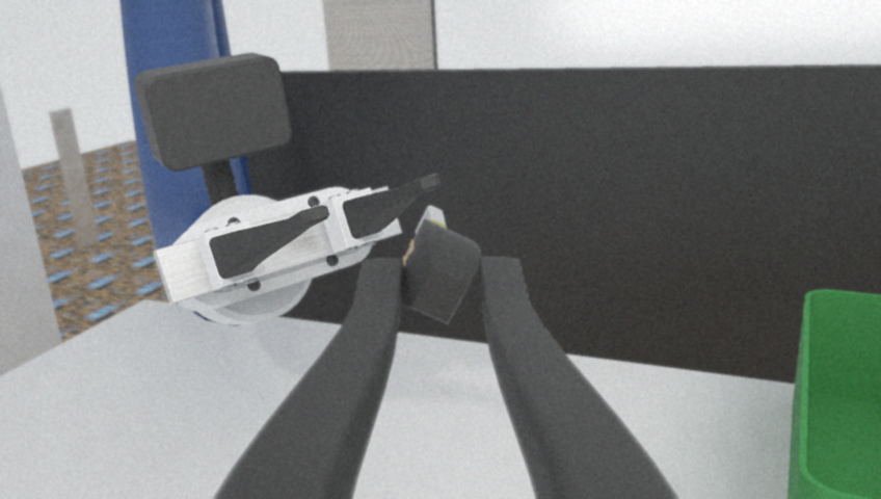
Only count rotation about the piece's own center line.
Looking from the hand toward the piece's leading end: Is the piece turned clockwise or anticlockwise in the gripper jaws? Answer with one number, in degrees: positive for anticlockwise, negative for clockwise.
-27
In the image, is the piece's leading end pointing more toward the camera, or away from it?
away
